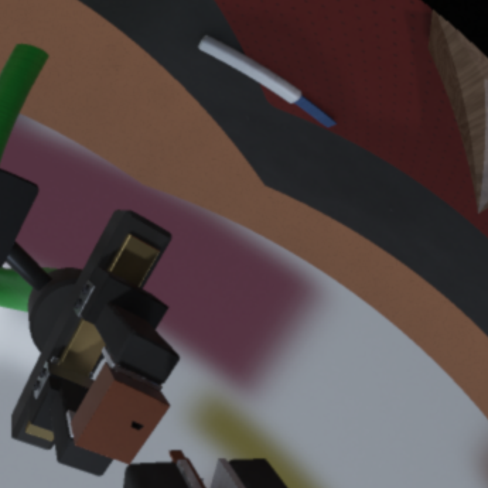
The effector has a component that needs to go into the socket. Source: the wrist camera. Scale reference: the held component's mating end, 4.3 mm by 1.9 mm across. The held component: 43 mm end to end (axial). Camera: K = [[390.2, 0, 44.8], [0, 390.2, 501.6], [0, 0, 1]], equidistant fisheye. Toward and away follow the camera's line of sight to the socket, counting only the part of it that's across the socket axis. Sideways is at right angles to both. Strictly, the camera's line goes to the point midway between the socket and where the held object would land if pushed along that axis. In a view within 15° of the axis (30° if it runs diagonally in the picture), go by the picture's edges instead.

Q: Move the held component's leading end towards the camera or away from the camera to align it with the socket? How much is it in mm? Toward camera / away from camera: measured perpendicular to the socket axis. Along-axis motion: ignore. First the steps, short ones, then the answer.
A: Leading end at [174, 452], socket at [136, 426]
Gap along the axis ≈ 24.7 mm
Pushed straight in, it lands at [152, 412]
Its miss has a component of 5.1 px towards the camera
Scale that way ≈ 2.27 px/mm
Offset = 5.1 / 2.27 = 2.2 mm
So: away, 2.2 mm
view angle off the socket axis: 35 degrees
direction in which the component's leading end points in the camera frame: [-0.06, -0.64, 0.76]
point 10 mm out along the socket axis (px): [143, 441]
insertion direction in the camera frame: [-0.06, -0.68, 0.73]
